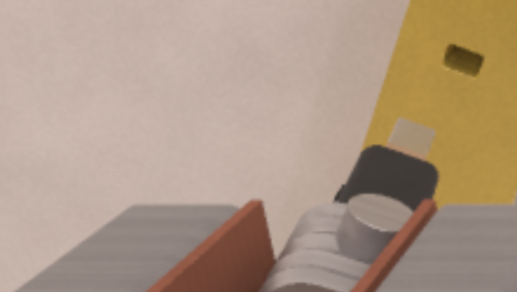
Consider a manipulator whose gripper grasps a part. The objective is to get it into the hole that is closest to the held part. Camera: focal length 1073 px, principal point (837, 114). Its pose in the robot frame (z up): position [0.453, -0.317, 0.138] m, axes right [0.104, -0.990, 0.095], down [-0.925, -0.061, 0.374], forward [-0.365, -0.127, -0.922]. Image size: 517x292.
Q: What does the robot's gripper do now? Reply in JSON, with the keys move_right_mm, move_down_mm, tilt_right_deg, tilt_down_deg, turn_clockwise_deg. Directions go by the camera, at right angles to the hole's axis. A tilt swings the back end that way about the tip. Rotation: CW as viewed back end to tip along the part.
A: {"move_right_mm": 1.5, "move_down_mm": -2.1, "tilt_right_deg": -6, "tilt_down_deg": 0, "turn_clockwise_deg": -4}
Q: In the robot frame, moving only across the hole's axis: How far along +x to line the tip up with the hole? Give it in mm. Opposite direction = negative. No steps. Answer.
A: +2.2
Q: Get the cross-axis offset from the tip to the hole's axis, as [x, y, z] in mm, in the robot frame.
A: [2.2, -1.3, 0.0]
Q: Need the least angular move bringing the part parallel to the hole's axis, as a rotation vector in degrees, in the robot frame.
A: [-6, 0, 0]
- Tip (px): (413, 133)
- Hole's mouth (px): (462, 61)
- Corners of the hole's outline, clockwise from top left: (448, 43), (484, 56), (476, 78), (440, 65)
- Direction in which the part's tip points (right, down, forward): [-0.20, -0.37, 0.91]
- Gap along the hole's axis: 22.9 mm
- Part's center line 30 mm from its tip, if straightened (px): (337, 244)
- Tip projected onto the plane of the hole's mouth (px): (454, 74)
